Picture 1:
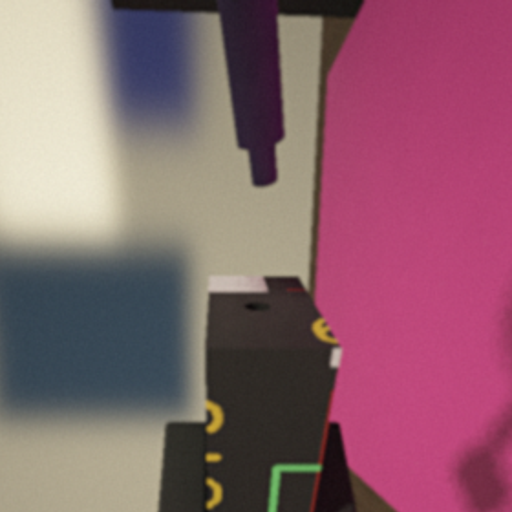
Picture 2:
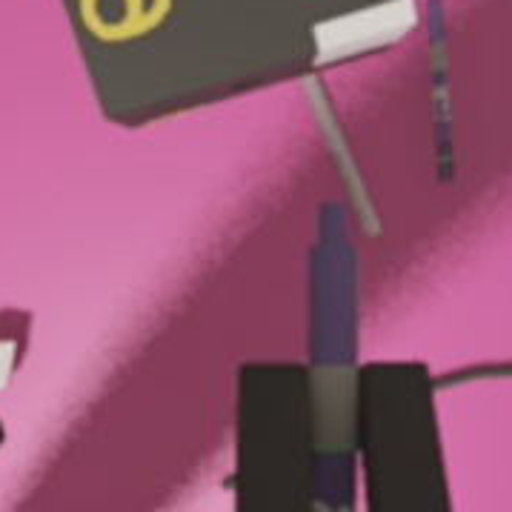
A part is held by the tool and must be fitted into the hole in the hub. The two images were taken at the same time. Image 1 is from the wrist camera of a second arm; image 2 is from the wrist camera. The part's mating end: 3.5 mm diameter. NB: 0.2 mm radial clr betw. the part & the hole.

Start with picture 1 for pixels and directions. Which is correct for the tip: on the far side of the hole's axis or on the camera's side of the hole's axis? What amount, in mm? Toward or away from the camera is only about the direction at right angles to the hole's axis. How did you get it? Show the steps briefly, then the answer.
Picture 1: tip at [264, 181], hole at [257, 306]
Picture 2: tip at [332, 204], hole at [248, 83]
Let g be the gap along the axis, d the offset away from picture 1's camera, and s the offset to the right in picture 1
s ≈ 0.1 mm
In picture 1 it looks 15.8 mm out along the axis: 0.95 g + 0.3 d = 15.8
In picture 2 it looks 5.5 mm across the axis (right is positive): 0.99 d - 0.12 s = 5.5
Solving: g = 14.9 mm, d = 5.6 mm
So: far side, 5.6 mm

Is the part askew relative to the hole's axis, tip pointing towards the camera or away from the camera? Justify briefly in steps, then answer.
If it were straight, the part would be seen about 86° from end-on
It's seen about 69° from end-on
Its rear end leans 86 - 69 = 17° towards the camera, so its tip points away from the camera
So: away

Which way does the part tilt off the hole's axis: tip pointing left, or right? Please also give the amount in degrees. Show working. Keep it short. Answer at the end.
Tip at [264, 181]
10 mm back along its center line: [255, 86]
If it were straight, that would be at [270, 83]
The difference has a component of 14.2 px left
At about 8.63 px/mm, that's 14.2 / 8.63 = 1.6 mm
Its rear end leans asin(1.6 / 10) = 9° that way, so its tip points right
So: right, 9°

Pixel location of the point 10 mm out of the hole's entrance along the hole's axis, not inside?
[261, 228]

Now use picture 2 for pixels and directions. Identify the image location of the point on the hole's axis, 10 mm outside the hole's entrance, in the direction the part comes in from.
[274, 176]

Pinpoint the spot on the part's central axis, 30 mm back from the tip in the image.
[333, 459]

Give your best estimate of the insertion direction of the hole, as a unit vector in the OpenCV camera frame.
[-0.28, -0.92, -0.29]

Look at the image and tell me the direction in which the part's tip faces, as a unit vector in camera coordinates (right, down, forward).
[-0.01, -1.00, -0.10]

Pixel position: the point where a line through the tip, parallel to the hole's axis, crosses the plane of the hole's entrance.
[296, 69]

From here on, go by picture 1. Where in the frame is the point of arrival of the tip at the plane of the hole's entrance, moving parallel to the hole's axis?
[258, 295]
